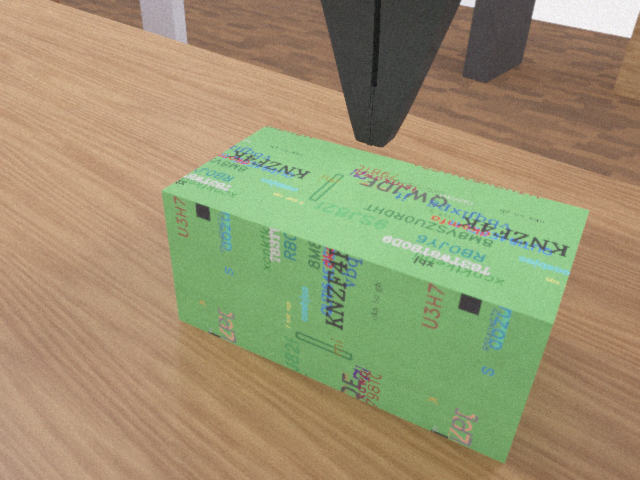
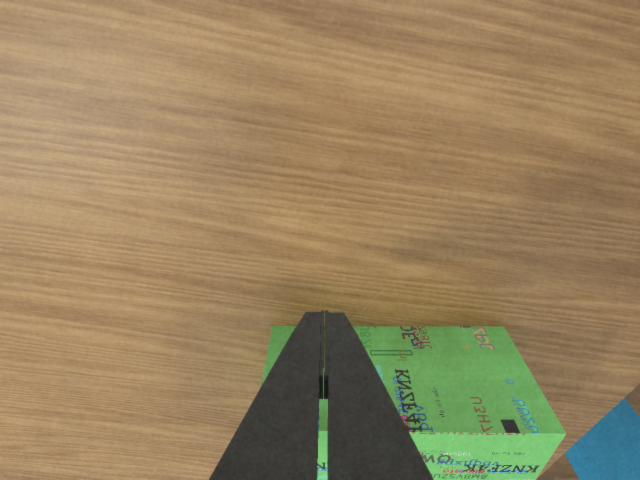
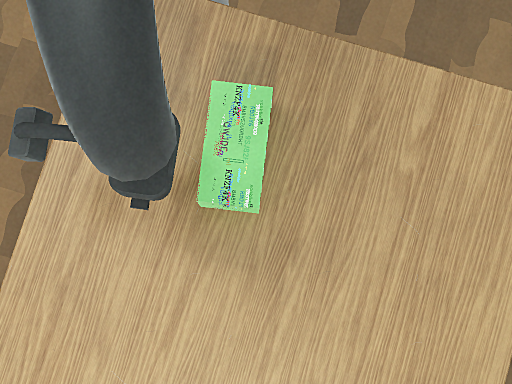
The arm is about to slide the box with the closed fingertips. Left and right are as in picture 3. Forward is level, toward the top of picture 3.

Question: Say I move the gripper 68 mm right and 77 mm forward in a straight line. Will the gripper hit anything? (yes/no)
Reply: yes
